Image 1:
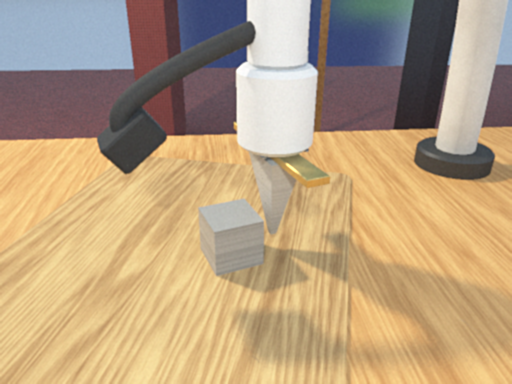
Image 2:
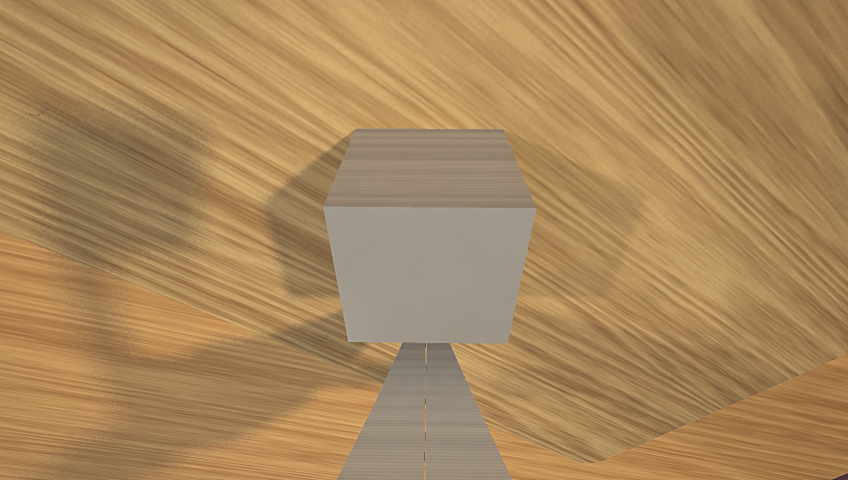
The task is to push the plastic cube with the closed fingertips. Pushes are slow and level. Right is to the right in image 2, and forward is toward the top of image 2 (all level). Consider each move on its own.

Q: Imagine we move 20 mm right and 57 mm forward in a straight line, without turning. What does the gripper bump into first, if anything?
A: The plastic cube

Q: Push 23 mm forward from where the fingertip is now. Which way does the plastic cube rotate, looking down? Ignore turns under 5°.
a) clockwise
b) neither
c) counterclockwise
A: b

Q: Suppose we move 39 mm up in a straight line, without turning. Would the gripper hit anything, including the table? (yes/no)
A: no

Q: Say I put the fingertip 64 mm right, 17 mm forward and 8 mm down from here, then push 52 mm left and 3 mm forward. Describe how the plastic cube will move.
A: It slides, and turns clockwise by about 20° (seen from above).

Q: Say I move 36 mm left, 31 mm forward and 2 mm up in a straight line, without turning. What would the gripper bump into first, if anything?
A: The plastic cube

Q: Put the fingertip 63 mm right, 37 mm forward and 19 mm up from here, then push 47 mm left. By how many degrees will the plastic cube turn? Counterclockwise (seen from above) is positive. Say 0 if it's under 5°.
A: 0
